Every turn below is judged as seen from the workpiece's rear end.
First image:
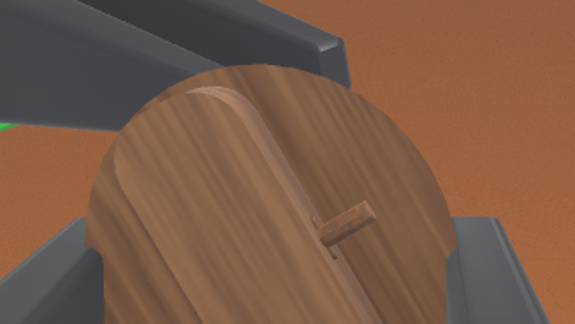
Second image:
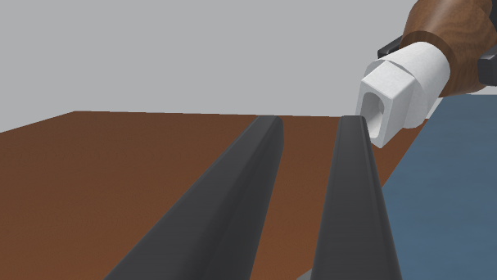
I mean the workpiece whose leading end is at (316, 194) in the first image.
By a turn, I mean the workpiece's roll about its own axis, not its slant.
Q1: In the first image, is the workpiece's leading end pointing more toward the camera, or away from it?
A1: Away
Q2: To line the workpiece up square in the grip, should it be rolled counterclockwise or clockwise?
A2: Clockwise
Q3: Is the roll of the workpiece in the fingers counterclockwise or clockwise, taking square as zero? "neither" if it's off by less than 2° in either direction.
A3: Counterclockwise
